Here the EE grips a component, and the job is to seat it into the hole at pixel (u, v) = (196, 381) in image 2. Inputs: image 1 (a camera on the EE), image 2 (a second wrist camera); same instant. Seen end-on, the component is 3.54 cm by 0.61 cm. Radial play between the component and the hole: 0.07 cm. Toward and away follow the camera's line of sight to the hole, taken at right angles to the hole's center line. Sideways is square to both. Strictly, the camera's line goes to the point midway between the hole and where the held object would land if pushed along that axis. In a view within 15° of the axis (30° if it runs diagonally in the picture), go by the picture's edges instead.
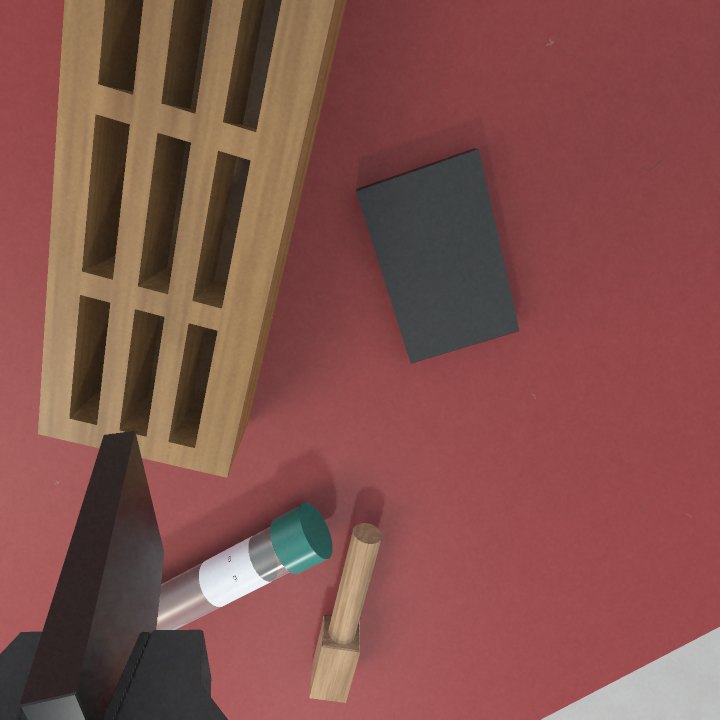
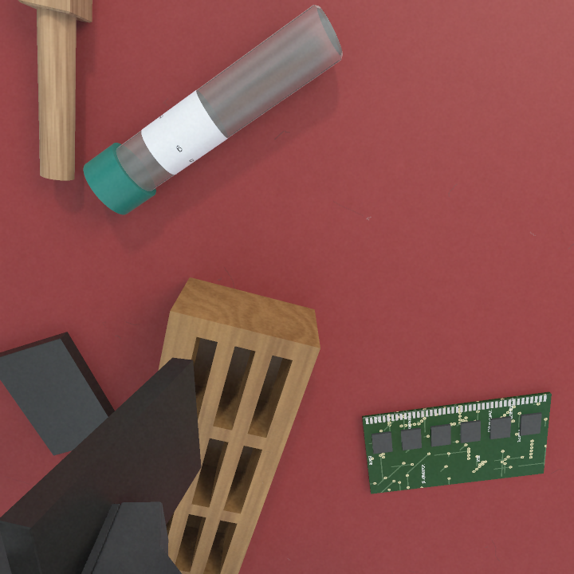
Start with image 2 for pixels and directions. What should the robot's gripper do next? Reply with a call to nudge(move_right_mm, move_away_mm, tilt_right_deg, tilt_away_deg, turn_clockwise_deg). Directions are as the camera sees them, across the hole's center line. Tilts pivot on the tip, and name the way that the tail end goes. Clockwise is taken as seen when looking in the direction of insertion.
nudge(-0.4, 12.4, 14, 0, 17)
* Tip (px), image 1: (136, 497)
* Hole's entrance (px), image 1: (191, 388)
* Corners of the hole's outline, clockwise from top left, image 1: (188, 323), (217, 330), (195, 448), (168, 441)
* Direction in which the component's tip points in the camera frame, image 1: [-0.24, -0.45, 0.86]
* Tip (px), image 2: (187, 414)
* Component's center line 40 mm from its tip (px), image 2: (96, 530)
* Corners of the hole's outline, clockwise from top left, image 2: (196, 336), (217, 342), (197, 422), (177, 418)
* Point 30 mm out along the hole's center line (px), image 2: (177, 440)
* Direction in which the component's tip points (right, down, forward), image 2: [0.23, -0.29, 0.93]
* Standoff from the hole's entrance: 32.1 mm
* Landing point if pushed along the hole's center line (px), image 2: (206, 354)
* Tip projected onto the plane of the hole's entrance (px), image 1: (180, 426)

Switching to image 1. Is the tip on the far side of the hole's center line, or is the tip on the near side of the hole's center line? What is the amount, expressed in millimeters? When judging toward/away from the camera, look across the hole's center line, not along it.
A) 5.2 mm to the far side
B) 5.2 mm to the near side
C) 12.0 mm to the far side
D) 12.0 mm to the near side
C

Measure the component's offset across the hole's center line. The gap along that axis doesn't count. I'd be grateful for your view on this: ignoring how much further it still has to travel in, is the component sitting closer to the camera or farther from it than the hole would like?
farther
